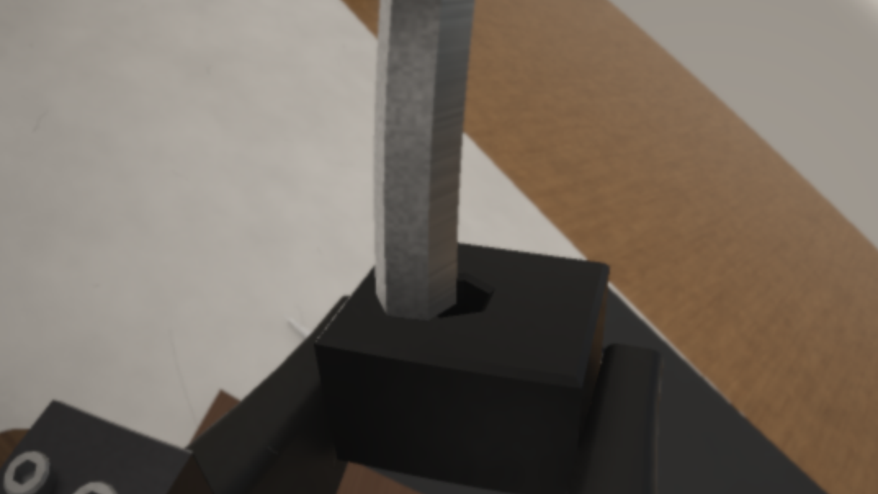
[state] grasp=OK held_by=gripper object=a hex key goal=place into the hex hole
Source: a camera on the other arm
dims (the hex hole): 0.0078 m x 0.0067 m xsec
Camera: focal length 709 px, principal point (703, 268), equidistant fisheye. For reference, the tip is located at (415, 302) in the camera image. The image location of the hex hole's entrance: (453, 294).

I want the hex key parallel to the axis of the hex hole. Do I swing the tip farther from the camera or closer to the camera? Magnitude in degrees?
1° farther

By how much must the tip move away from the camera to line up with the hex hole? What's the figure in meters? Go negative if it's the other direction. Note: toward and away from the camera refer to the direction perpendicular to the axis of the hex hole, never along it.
0.0101

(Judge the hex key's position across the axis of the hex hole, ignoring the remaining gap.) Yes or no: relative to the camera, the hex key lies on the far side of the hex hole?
No

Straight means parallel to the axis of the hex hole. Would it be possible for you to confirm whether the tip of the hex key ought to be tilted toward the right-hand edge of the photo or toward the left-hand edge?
It ought to be tilted toward the right-hand edge.

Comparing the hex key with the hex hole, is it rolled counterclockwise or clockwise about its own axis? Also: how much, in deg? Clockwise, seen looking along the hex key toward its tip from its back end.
23° clockwise

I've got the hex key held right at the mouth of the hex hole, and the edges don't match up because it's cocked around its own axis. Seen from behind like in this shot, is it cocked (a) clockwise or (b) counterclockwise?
a
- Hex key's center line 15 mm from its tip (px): (417, 134)
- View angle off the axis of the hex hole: 58°

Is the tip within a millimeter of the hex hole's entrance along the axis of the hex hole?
No
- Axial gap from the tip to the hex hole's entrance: 0.0056 m
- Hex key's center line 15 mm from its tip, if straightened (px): (410, 135)
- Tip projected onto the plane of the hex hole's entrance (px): (419, 355)
